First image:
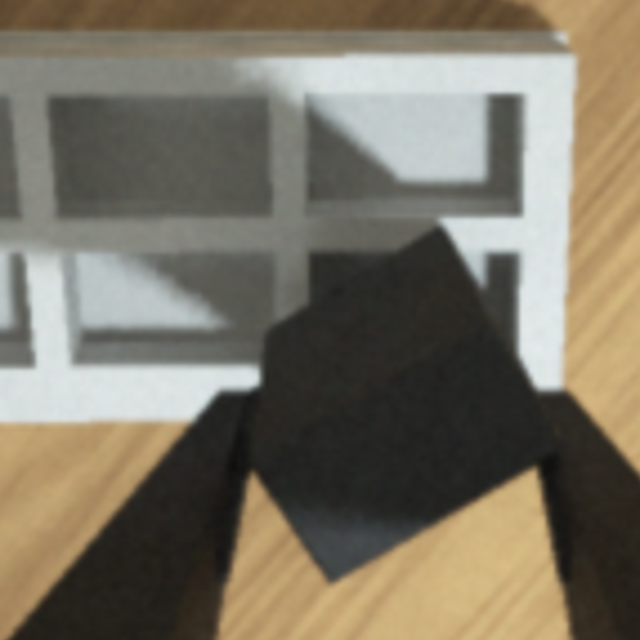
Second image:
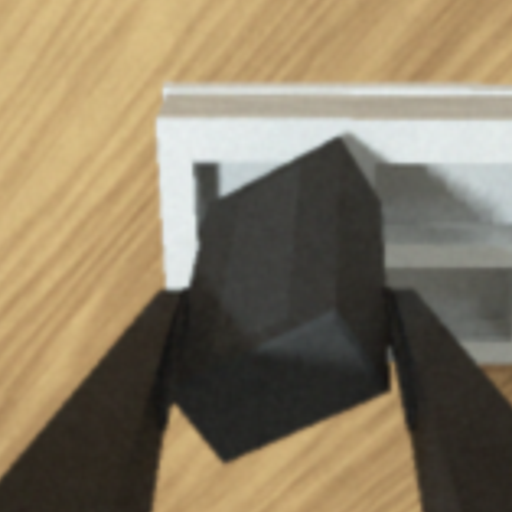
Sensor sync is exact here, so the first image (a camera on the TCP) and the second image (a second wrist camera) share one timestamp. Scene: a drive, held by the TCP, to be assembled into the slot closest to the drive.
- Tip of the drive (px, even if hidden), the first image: (383, 323)
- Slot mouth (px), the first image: (414, 308)
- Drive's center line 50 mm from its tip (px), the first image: (401, 423)
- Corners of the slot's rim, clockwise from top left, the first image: (308, 251), (521, 250), (517, 364), (311, 365)
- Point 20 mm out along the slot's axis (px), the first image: (419, 353)
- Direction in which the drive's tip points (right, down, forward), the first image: [-0.05, -0.29, 0.95]
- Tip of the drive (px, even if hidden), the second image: (294, 201)
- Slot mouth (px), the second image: (271, 203)
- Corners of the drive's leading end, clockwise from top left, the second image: (214, 203), (337, 138), (375, 199), (254, 260)
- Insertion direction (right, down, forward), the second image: [0.02, -0.48, 0.88]
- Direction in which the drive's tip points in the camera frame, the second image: [0.05, -0.55, 0.84]
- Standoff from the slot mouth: 2.2 mm
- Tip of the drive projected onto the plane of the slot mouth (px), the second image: (294, 197)
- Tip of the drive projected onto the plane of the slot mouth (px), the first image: (383, 318)
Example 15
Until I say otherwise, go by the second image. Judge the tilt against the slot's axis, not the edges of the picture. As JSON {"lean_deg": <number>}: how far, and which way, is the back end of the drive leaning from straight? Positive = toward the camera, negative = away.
{"lean_deg": -5}
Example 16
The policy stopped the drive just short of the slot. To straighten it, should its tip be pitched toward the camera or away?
Its tip should be pitched away from the camera.
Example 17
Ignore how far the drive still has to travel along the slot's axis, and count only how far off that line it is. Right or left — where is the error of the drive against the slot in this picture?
Right
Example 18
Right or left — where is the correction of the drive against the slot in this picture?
Left
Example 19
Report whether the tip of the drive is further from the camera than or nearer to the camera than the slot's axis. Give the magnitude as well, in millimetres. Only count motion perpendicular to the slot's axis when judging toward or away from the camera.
Nearer, 1.7 mm
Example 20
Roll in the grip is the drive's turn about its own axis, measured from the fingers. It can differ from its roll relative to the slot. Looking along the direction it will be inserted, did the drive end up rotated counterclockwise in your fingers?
Yes
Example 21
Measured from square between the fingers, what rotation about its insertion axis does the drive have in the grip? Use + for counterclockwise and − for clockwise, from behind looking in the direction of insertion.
31°
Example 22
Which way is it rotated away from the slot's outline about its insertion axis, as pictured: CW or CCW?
CCW
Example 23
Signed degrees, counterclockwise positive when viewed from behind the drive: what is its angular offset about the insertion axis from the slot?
+31
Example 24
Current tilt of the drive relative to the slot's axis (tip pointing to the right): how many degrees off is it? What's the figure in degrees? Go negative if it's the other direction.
1
